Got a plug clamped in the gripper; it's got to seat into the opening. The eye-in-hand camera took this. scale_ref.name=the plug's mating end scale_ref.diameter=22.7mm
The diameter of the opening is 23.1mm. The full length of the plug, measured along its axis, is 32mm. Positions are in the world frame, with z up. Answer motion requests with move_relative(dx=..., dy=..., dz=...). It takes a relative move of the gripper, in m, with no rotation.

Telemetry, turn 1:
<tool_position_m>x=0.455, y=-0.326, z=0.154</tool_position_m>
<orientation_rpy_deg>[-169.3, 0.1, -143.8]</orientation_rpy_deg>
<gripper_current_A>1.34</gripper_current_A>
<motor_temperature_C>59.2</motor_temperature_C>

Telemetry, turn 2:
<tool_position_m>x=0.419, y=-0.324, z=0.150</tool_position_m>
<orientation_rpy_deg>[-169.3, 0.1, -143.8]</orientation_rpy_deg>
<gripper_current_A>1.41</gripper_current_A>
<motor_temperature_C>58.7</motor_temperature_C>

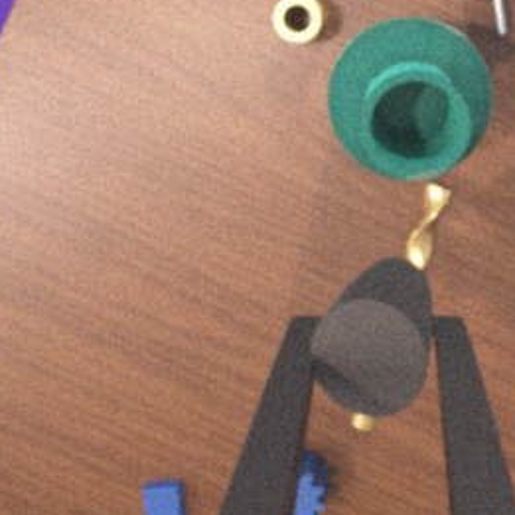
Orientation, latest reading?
[-169.3, 0.1, -143.8]

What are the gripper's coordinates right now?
x=0.419, y=-0.324, z=0.150
